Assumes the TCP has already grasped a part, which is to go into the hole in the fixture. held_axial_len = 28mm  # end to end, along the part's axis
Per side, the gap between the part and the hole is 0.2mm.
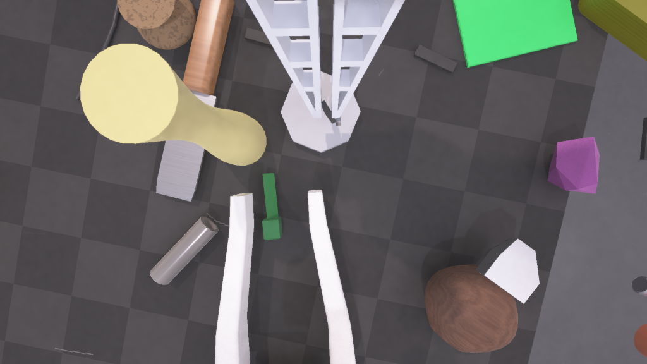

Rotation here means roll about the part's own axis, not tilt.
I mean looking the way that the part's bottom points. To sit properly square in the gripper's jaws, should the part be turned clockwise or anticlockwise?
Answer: clockwise

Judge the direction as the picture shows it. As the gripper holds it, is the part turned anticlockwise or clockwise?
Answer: anticlockwise
